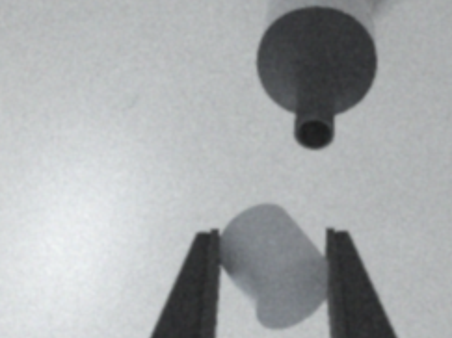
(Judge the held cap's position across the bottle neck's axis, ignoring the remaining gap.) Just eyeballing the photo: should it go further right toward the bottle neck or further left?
It should go further right.

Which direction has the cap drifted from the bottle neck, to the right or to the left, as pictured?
It has drifted to the left.

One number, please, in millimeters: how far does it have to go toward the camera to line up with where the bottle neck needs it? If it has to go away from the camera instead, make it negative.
-7 mm

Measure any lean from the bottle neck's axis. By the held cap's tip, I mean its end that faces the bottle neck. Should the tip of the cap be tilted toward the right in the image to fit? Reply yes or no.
yes

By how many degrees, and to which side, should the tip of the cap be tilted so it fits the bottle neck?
32° to the right
